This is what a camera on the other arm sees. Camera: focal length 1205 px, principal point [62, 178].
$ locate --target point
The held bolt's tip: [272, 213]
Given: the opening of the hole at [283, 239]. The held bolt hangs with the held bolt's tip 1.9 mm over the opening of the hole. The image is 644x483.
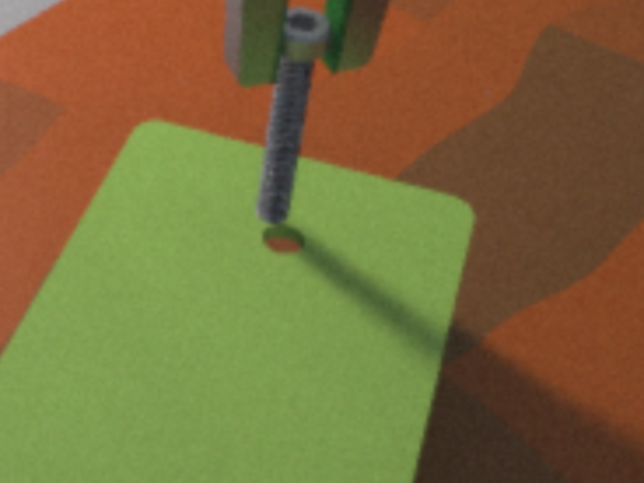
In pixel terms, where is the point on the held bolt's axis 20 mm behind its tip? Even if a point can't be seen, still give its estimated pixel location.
[286, 126]
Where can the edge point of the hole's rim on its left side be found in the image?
[261, 235]
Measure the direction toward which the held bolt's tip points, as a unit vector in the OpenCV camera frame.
[0.00, 0.74, 0.67]
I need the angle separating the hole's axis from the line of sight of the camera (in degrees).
46.1
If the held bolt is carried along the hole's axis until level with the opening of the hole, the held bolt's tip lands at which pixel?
[270, 221]
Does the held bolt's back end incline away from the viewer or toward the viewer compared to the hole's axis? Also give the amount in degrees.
0.0°
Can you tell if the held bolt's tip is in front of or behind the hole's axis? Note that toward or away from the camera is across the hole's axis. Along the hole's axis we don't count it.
Behind
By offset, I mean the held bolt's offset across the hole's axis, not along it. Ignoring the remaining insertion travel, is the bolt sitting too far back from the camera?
Yes.
